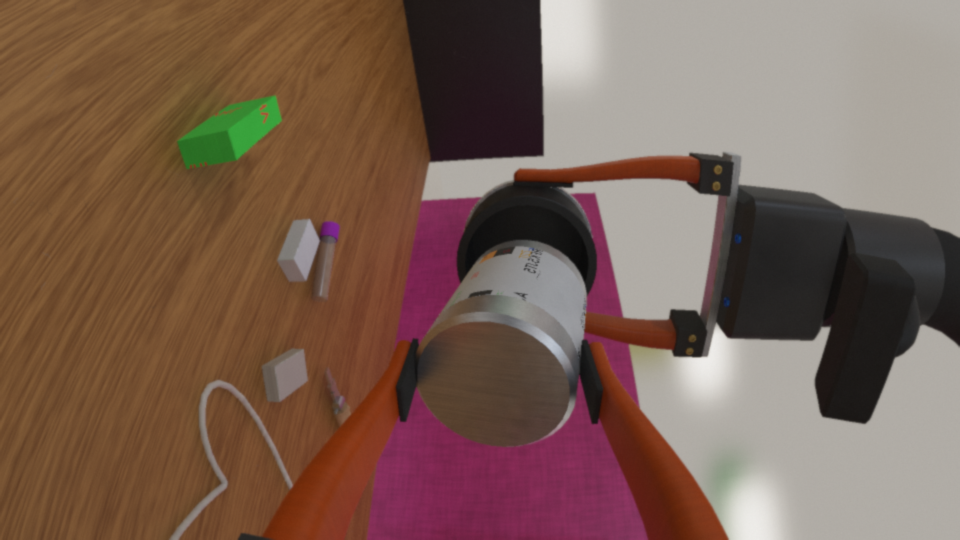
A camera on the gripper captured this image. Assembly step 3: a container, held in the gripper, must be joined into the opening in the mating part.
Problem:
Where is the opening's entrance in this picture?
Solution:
(526, 265)
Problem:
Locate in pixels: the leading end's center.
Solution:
(526, 296)
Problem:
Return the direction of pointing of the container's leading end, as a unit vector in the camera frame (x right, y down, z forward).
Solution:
[0.24, -0.38, 0.89]
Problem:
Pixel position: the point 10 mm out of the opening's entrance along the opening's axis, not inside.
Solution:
(526, 273)
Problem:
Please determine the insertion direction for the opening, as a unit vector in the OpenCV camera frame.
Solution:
[0.11, -0.36, 0.93]
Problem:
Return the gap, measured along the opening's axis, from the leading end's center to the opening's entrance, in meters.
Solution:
0.0193 m
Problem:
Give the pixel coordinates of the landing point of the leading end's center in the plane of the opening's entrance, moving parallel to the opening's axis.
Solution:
(526, 279)
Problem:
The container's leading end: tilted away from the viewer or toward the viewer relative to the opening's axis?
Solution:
toward
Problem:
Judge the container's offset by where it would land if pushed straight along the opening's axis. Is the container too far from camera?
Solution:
Yes
